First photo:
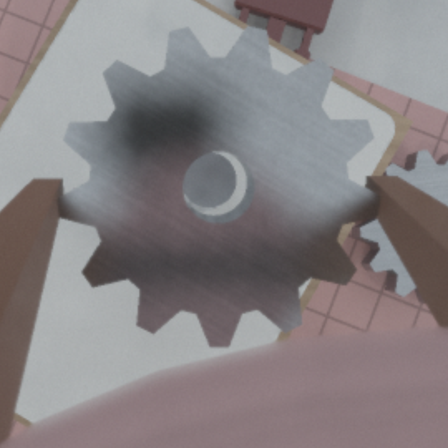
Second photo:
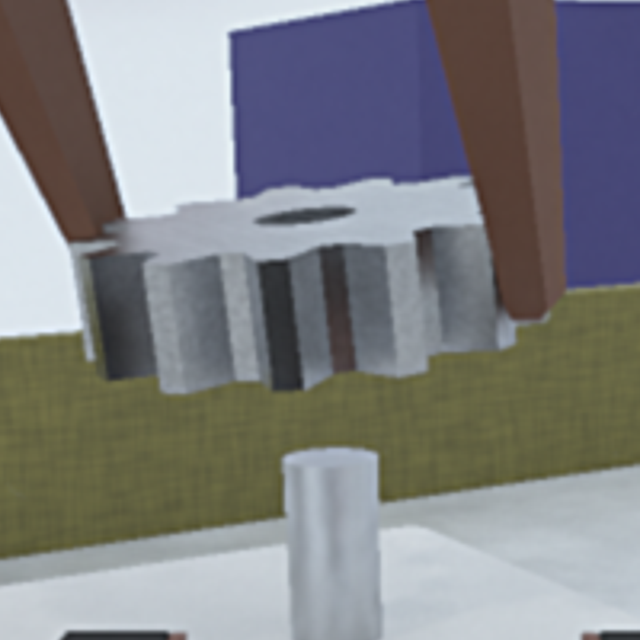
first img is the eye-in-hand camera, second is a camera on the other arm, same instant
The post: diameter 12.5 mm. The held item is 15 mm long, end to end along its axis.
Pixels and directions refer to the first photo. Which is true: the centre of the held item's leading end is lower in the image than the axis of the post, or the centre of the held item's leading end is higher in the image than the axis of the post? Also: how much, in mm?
Lower, 1.8 mm

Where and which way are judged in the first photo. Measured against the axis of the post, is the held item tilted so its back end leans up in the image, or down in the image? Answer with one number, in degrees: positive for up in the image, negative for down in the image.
-7.3

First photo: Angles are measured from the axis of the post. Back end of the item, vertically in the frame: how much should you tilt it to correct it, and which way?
7.3°, up
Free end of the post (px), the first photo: (208, 179)
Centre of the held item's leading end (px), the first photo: (213, 182)
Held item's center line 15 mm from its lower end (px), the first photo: (218, 187)
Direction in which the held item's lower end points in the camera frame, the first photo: [0.00, -0.06, 1.00]
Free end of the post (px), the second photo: (330, 457)
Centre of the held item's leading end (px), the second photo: (318, 331)
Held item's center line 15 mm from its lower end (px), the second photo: (305, 216)
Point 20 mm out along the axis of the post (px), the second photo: (324, 307)
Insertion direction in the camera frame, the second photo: [0.03, 0.98, 0.19]
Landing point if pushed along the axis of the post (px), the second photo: (323, 459)
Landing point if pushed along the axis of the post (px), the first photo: (209, 187)
